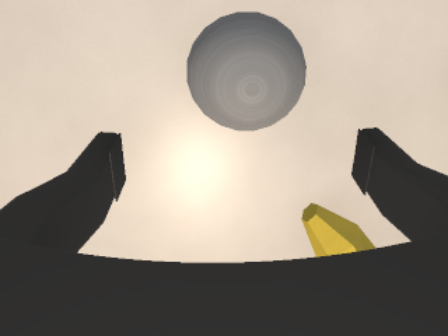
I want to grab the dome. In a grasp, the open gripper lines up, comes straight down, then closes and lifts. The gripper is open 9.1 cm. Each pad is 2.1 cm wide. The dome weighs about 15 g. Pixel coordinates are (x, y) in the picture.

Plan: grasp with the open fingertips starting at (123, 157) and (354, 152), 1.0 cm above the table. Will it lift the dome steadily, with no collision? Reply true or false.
false
